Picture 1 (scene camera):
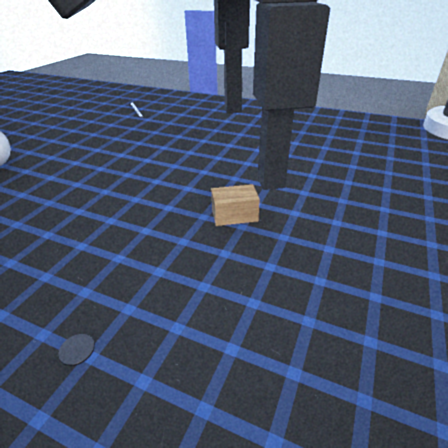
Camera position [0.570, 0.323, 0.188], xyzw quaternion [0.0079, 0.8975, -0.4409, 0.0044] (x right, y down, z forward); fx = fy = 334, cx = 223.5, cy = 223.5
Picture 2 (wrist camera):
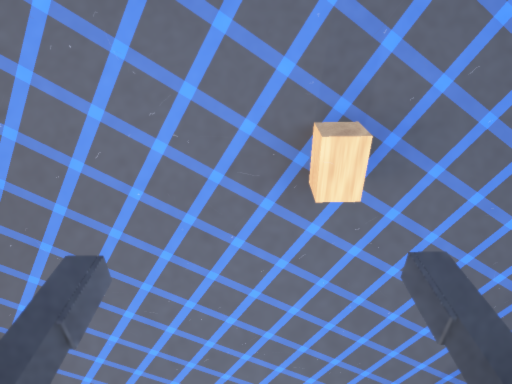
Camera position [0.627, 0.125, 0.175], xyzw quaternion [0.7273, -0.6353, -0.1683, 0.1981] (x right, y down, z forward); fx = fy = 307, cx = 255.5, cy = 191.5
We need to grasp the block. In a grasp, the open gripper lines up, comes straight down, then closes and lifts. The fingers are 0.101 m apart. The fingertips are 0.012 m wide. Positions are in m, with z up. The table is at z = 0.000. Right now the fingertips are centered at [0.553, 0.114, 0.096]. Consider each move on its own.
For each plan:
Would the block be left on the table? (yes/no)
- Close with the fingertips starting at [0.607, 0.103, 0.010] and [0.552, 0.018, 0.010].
yes
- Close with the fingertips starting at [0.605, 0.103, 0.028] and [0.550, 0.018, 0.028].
yes
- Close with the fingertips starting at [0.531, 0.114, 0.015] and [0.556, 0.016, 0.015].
no
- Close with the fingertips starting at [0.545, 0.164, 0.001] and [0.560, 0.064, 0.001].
yes
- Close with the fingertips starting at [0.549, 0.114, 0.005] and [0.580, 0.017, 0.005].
no
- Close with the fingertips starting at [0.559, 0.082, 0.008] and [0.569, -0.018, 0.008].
no
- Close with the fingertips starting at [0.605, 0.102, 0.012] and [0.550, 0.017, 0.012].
yes
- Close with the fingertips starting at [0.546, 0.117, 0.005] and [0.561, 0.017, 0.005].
no
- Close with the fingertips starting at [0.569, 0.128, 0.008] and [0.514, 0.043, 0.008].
yes
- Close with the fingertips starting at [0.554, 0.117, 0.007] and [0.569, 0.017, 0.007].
no
